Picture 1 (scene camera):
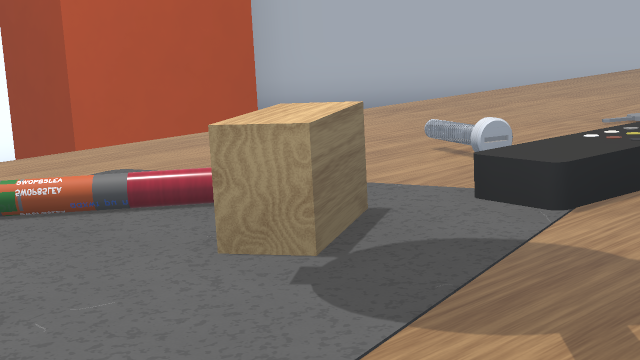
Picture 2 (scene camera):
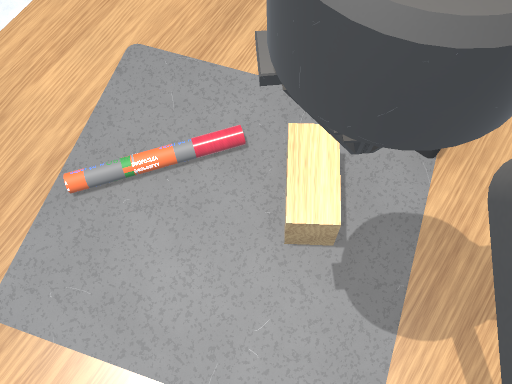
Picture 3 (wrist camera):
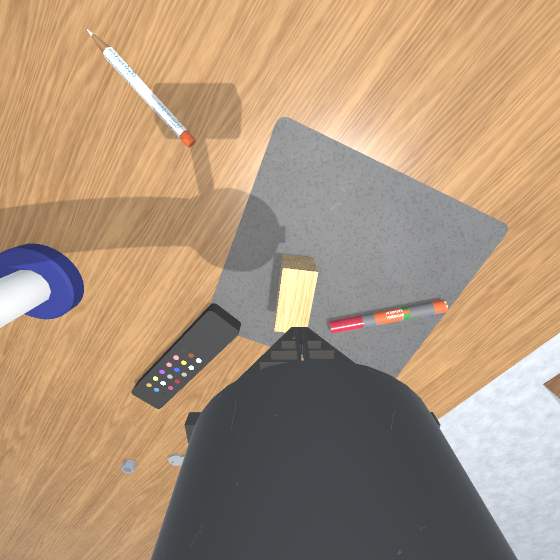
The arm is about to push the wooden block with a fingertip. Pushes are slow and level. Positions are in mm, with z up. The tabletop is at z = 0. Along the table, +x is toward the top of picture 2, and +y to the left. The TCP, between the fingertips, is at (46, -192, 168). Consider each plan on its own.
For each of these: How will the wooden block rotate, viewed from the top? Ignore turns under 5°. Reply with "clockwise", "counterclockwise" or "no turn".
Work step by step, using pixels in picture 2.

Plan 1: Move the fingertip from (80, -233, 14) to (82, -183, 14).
Center of mass: (311, 185)
Path: (378, 207) to (310, 204)
Looking along the push, its line passes 12 mm left of the center of mass.
Pushing on the left turns it clockwise.
Answer: clockwise

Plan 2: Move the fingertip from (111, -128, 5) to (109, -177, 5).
Center of mass: (311, 185)
Path: (235, 175) to (300, 177)
Looking along the push, its line passes 14 mm left of the center of mass.
Pushing on the left turns it clockwise.
Answer: clockwise

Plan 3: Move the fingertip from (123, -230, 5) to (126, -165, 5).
Center of mass: (311, 185)
Path: (368, 159) to (283, 157)
Looking along the push, its line passes 31 mm right of the center of mass.
Pushing on the right turns it counterclockwise.
Answer: counterclockwise

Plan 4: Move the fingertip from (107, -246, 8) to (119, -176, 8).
Center of mass: (311, 185)
Path: (391, 175) to (298, 163)
Looking along the push, its line passes 23 mm right of the center of mass.
Pushing on the right turns it counterclockwise.
Answer: counterclockwise
